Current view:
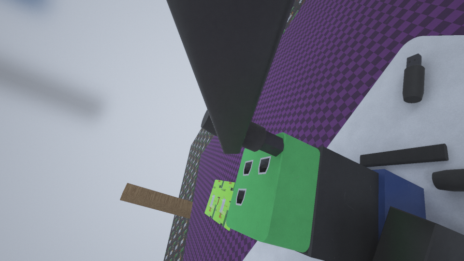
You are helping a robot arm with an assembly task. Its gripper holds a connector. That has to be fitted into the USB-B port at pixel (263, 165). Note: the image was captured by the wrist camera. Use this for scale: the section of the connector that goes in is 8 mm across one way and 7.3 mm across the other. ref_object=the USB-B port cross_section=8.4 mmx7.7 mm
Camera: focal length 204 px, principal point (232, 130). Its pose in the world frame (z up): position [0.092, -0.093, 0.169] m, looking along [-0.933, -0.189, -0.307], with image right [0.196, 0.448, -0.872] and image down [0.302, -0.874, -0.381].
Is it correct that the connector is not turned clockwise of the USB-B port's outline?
Yes

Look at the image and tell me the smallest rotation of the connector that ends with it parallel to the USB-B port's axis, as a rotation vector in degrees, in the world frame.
[0, 0, 0]

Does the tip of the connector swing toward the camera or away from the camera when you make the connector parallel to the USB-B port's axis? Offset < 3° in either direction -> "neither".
neither

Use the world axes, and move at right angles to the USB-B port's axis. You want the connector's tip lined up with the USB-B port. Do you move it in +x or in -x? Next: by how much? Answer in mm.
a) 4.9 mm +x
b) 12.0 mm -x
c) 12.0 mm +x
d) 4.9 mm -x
d

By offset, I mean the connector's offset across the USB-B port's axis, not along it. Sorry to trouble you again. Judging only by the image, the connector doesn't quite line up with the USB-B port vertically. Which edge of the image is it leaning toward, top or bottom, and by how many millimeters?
Top, 11.3 mm

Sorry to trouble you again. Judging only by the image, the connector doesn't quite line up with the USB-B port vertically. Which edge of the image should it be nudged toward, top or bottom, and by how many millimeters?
Bottom, 11.3 mm

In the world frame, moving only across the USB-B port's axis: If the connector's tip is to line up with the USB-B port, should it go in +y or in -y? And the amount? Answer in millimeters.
-y, 12.9 mm

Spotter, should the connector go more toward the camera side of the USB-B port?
No

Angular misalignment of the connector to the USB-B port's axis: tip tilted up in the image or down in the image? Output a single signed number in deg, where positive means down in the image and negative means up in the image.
0.0

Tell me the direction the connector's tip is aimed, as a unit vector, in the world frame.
[0.00, 0.00, -1.00]
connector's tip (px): (279, 148)
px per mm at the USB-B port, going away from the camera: 0.9
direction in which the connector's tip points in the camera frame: [0.87, 0.38, 0.31]

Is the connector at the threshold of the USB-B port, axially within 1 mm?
yes
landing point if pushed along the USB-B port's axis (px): (279, 148)
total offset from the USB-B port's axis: 13.8 mm
